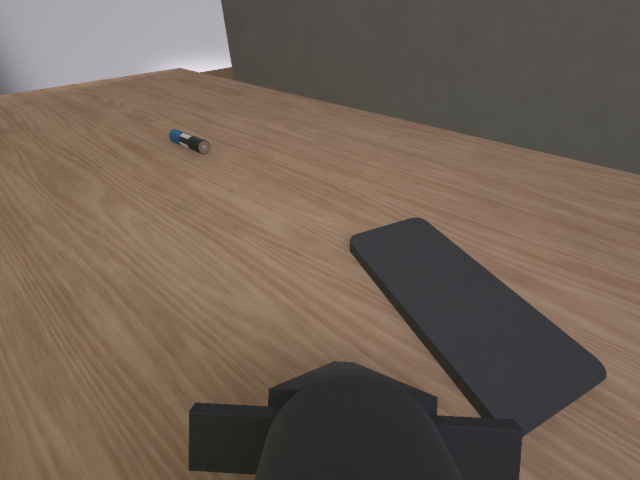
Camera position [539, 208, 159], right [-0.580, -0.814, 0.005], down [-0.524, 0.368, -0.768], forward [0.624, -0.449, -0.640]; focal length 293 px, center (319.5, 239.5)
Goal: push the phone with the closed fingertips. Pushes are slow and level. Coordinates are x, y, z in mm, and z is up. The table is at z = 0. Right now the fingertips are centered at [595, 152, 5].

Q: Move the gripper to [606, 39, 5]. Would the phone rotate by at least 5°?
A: Yes

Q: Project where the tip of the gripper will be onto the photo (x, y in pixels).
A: [452, 269]

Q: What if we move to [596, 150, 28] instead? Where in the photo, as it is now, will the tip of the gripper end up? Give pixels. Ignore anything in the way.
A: [347, 339]

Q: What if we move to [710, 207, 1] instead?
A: [181, 284]
